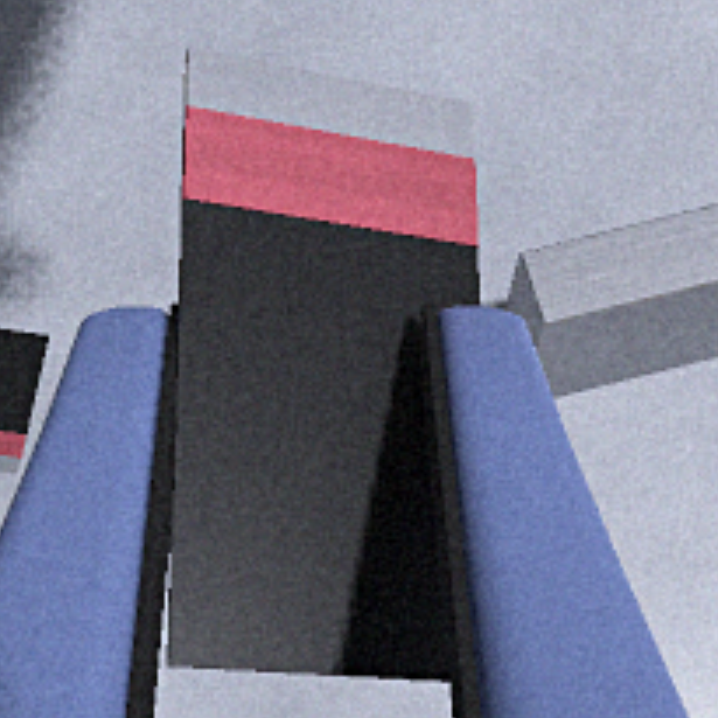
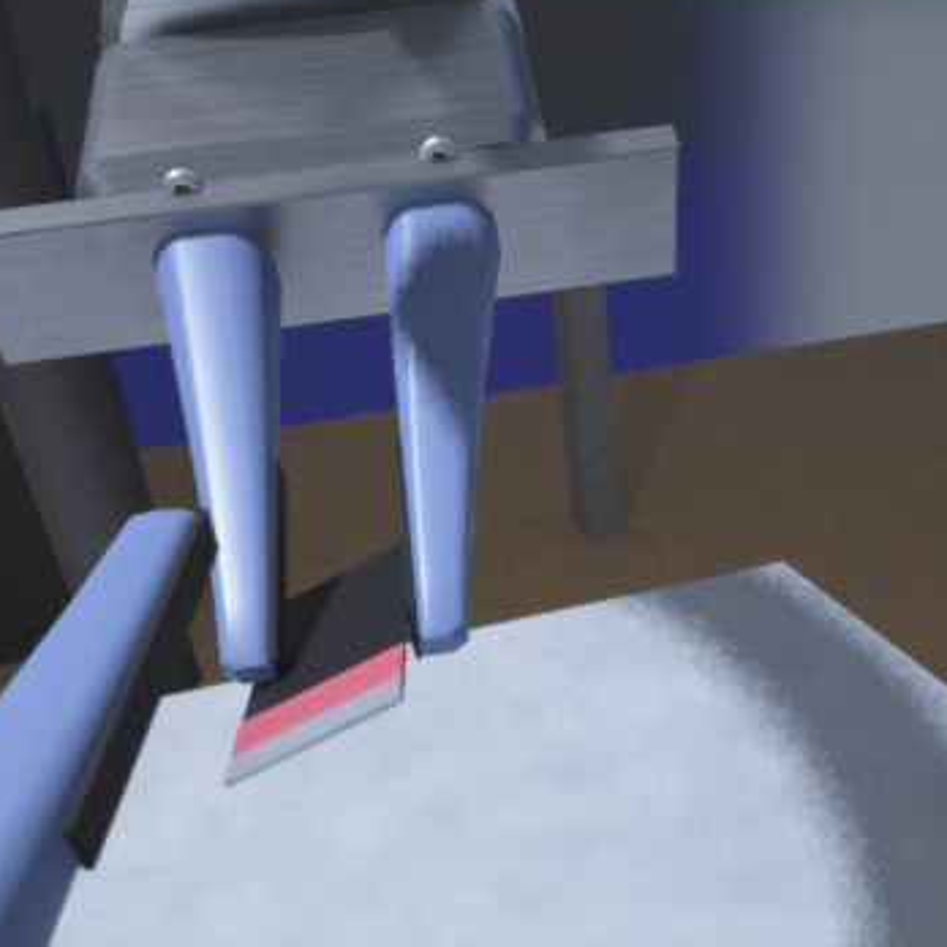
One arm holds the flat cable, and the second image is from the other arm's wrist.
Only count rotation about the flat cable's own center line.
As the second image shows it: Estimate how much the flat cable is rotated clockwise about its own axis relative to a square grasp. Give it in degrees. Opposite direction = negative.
-19
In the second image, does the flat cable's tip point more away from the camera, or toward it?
Toward
